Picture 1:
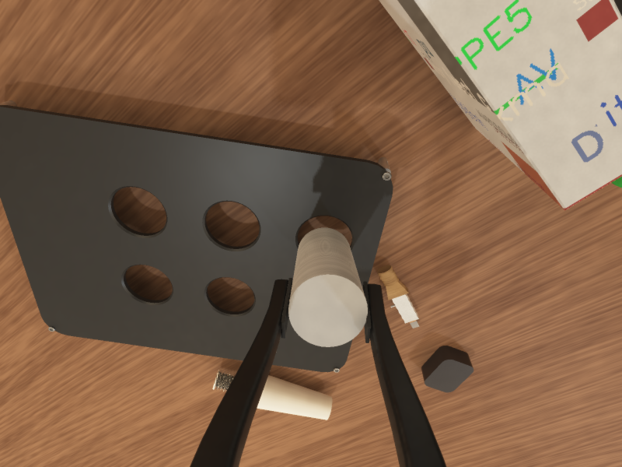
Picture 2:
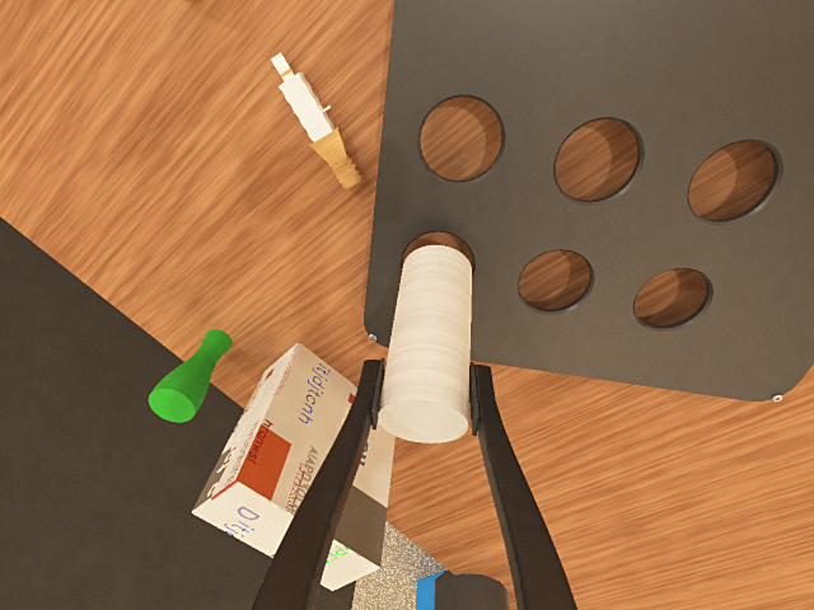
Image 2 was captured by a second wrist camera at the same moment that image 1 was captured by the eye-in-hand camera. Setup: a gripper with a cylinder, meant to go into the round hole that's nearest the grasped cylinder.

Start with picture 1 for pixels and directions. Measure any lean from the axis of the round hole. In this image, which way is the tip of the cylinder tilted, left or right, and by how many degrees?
Left, 2 degrees
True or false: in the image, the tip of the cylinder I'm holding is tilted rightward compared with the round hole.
False
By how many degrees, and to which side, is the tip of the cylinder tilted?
2° to the left
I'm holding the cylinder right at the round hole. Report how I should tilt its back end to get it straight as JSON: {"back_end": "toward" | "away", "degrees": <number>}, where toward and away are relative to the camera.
{"back_end": "away", "degrees": 17}
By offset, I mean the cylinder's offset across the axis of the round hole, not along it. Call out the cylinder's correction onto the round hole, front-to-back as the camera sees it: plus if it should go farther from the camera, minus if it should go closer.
-2.1 mm
